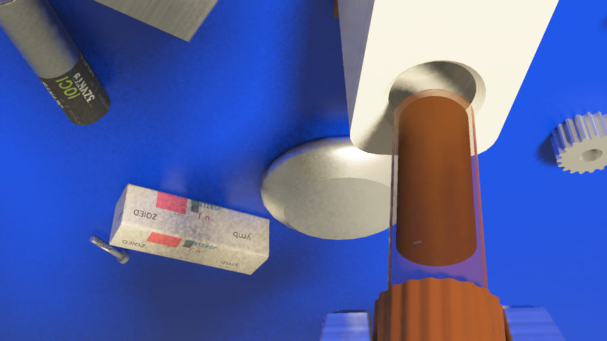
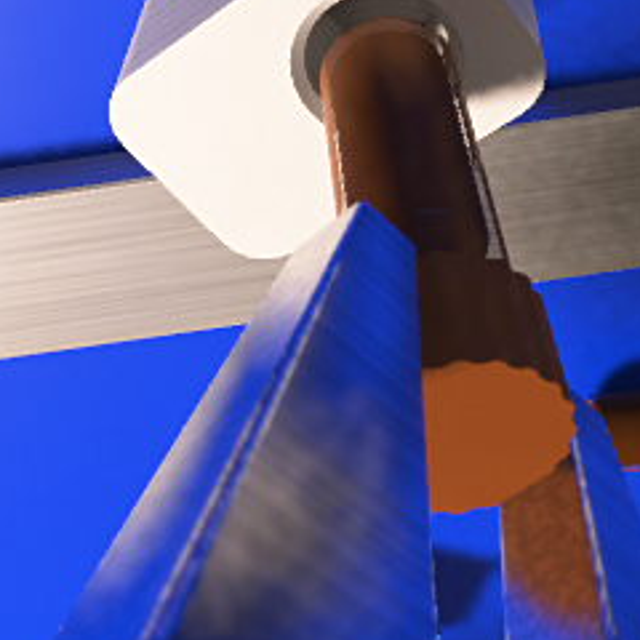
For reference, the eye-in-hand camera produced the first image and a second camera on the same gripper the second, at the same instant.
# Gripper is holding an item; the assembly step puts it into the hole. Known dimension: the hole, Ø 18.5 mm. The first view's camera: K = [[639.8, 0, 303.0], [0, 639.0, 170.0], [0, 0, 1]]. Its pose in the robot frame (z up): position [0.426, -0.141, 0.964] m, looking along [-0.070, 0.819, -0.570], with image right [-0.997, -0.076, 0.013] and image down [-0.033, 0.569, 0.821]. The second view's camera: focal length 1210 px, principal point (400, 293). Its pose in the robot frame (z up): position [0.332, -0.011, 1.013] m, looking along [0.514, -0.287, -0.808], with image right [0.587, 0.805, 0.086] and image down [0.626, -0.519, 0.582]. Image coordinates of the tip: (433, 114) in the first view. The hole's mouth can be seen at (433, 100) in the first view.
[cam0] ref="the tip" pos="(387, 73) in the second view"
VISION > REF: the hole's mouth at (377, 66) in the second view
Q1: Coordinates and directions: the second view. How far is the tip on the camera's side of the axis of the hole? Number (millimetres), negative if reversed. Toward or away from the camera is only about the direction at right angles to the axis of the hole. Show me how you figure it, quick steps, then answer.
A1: The second view: tip at (387, 73), hole at (377, 66)
The first view: tip at (433, 114), hole at (433, 100)
Let g be the gap along the axis, d the offset away from the second view's camera, and s the offset to the right in the second view
s ≈ 1.2 mm
In the second view it looks 0.8 mm out along the axis: 0.48 g + 0.88 d - 0.01 s = 0.8
In the first view it looks 2.9 mm out along the axis: 0.71 g - 0.61 d + 0.37 s = 2.9
Solving: g = 2.9 mm, d = -0.7 mm
Answer: 0.7

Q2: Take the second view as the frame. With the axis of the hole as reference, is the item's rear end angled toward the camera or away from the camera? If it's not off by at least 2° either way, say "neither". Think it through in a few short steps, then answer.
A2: If it were straight, the item would be seen about 29° from end-on
It's seen about 34° from end-on
Its rear end leans 34 - 29 = 5° away from the camera, so its tip points toward the camera
Answer: Away

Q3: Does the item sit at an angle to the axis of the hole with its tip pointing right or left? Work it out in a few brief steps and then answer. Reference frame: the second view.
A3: Tip at (387, 73)
50 mm back along its center line: (446, 374)
If it were straight, that would be at (386, 346)
The difference has a component of 60.8 px right
At about 11.03 px/mm, that's 60.8 / 11.03 = 5.5 mm
Its rear end leans asin(5.5 / 50) = 6° that way, so its tip points left
Answer: Left

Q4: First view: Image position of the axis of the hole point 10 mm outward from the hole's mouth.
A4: (440, 134)

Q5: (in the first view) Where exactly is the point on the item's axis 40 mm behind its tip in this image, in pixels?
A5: (436, 285)

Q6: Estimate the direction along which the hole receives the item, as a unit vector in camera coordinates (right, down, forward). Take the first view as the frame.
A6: [-0.02, -0.76, 0.65]

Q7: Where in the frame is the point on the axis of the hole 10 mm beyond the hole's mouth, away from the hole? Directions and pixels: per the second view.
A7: (377, 107)

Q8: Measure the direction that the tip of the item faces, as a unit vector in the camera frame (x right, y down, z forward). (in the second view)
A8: [-0.12, -0.69, 0.72]

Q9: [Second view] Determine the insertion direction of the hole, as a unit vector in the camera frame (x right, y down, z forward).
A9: [-0.01, -0.63, 0.78]

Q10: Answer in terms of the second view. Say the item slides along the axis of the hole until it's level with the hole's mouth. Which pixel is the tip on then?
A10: (387, 61)

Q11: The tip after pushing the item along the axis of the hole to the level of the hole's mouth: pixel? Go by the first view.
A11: (431, 105)

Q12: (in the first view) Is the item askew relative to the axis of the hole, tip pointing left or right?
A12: Right

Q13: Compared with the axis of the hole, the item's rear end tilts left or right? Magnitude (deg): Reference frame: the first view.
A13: Left, 8°
